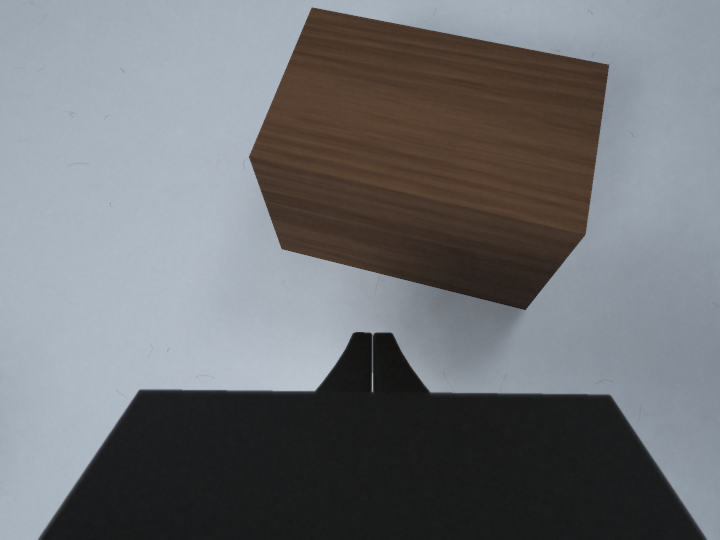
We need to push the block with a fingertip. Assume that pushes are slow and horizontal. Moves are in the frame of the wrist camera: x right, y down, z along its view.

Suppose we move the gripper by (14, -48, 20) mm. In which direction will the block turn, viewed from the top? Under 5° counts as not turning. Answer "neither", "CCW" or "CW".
neither

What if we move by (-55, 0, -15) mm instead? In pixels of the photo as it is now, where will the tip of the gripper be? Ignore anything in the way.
(150, 352)

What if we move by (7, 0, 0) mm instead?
(396, 344)
